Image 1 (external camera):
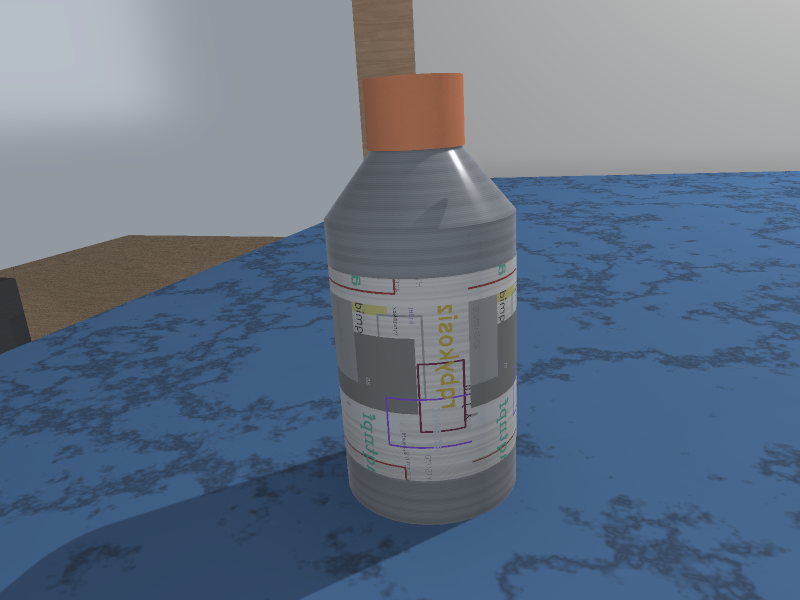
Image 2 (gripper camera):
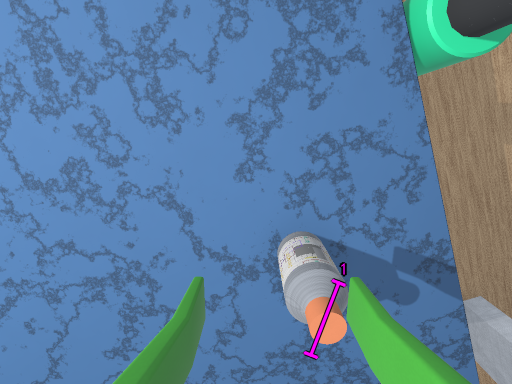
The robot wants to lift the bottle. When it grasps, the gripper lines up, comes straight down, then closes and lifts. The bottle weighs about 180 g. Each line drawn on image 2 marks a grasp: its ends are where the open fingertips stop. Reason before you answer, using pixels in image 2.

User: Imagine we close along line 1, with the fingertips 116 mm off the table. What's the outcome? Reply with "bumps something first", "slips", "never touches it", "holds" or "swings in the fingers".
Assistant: Open fingertips: (310, 355) and (338, 282)
Way in: clear.
The fingers overlap it by 10 mm from their tips.
Width at the pads: 27 mm
Once gripped, the pads press on it head-on.
Weight: about 180 g
Center of mass: (309, 276), 1 mm horizontally from the middle of where it's gripped
The pads can hold that.
Answer: holds
